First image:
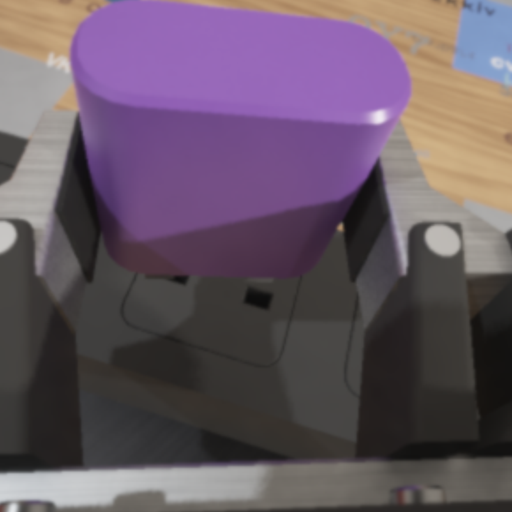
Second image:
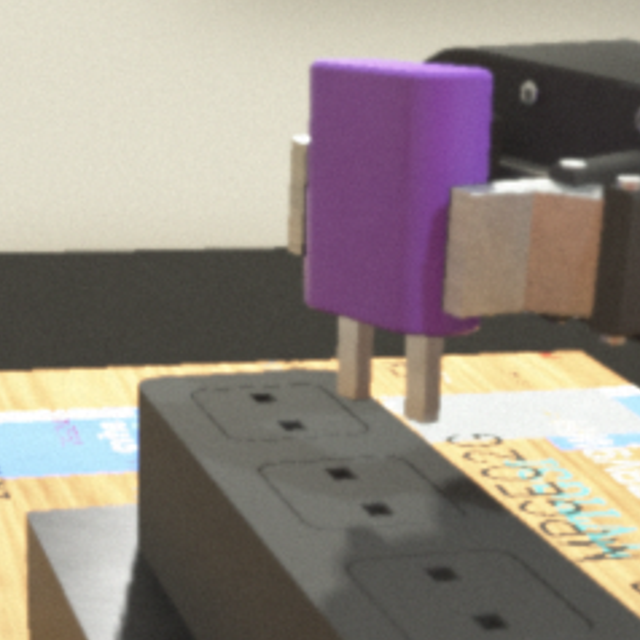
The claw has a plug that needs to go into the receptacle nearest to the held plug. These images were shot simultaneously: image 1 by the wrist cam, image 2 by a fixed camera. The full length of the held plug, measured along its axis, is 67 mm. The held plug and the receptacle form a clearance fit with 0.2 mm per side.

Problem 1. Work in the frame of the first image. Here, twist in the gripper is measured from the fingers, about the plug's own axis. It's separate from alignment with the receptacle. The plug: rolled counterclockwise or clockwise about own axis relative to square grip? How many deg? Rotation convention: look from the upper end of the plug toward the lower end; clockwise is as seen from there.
0 deg
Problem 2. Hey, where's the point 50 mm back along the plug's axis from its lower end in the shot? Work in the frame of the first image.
[234, 135]
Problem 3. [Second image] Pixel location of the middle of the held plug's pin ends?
[386, 409]
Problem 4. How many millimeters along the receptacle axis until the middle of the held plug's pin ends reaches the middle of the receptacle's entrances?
17.1 mm
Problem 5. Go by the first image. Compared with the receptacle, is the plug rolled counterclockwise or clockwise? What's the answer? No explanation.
Counterclockwise
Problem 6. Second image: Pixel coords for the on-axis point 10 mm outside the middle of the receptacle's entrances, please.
[360, 443]
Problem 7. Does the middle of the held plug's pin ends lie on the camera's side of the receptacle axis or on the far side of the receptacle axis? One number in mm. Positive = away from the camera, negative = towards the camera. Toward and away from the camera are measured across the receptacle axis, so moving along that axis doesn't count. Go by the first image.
-4.6
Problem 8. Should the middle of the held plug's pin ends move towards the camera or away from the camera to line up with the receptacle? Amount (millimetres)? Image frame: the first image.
Away, 4.6 mm
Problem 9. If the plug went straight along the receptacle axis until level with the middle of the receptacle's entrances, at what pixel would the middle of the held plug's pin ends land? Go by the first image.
[207, 302]
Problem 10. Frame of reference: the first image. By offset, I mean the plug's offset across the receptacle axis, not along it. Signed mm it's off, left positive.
1.9 mm
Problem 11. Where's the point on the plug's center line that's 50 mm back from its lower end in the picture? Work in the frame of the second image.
[395, 154]
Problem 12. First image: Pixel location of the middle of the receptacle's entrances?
[216, 285]
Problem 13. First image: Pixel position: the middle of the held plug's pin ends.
[209, 273]
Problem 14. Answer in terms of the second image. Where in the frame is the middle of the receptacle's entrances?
[358, 490]
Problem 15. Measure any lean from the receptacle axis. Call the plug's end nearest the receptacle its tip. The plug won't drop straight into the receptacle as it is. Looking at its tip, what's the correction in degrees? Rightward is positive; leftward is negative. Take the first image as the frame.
+3°
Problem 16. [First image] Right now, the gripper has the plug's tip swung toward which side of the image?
Left
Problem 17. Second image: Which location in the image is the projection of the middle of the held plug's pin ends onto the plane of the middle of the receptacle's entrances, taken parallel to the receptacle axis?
[382, 490]
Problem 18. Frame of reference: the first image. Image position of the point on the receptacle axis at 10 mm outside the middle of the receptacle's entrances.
[218, 268]
